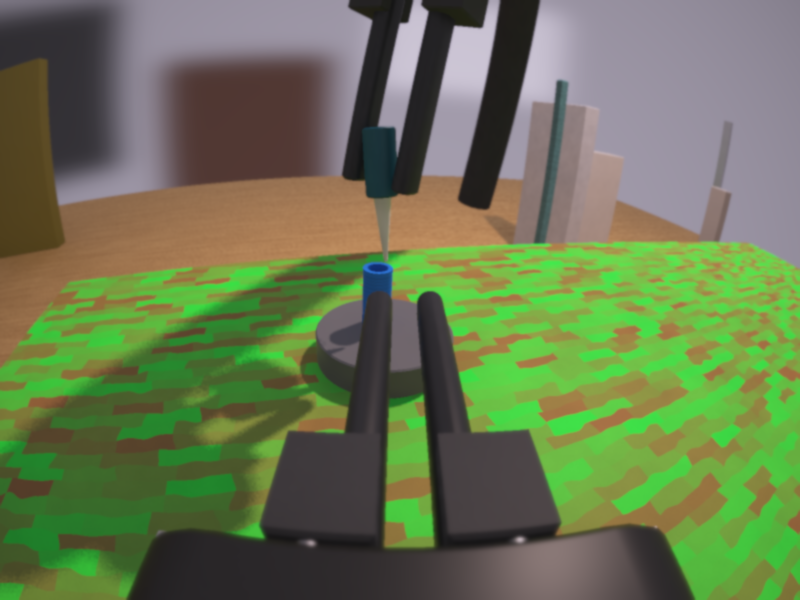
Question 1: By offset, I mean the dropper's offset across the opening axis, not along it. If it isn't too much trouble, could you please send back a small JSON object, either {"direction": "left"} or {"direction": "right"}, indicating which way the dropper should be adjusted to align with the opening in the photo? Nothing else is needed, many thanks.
{"direction": "left"}

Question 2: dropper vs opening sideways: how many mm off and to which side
4.3 mm, right

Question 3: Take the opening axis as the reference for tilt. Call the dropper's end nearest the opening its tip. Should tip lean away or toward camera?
away

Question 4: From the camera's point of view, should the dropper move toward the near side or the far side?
Toward the far side.

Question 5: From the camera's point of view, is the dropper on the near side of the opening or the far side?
The near side.

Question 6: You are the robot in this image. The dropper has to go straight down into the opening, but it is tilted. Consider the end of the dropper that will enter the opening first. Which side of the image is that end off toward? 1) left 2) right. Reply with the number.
2
